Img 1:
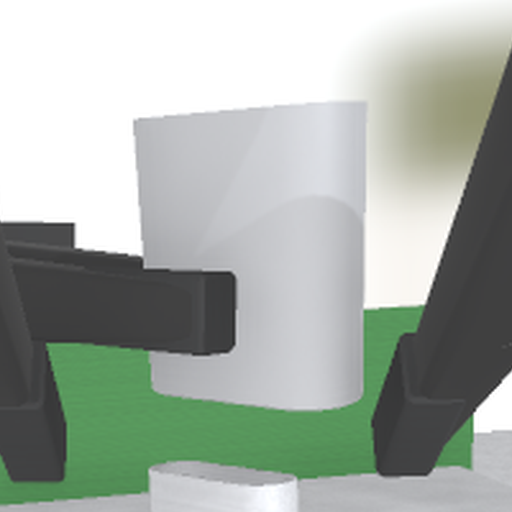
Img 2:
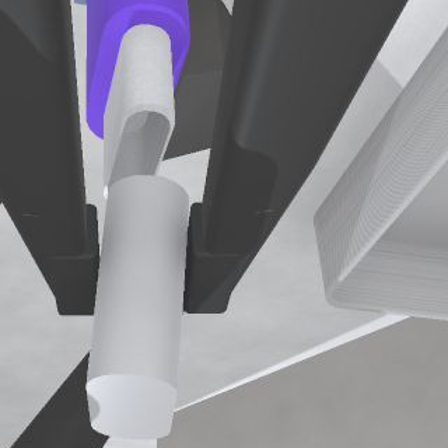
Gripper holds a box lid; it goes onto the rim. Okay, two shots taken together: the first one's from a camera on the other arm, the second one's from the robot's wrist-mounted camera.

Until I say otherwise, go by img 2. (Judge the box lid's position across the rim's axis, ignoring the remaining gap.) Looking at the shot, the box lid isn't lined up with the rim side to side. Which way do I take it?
Left
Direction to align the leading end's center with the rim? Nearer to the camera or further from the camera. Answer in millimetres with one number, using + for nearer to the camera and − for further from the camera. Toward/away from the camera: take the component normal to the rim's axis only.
5.2
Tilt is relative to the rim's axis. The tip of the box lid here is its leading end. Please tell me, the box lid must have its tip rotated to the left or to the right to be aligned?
To the left.
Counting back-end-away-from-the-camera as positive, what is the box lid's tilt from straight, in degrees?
4 degrees
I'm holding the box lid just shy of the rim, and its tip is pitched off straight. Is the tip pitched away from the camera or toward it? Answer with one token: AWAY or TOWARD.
TOWARD
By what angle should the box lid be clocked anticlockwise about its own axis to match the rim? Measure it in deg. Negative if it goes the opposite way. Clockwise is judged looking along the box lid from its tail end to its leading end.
-11
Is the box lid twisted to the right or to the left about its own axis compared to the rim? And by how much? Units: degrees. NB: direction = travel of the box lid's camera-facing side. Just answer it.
11 degrees left
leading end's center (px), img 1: (253, 391)
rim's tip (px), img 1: (219, 472)
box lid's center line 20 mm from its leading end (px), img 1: (248, 231)
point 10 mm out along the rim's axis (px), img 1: (215, 398)
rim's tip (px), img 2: (137, 159)
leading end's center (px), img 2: (146, 228)
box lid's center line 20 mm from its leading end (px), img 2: (137, 333)
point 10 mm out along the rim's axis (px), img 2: (138, 205)
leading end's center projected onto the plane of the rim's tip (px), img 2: (144, 179)
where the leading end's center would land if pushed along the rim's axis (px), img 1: (256, 472)
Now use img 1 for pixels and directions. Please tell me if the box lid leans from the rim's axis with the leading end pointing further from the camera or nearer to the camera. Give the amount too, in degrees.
7 degrees further
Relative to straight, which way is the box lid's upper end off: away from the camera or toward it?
Its upper end is off toward the camera.
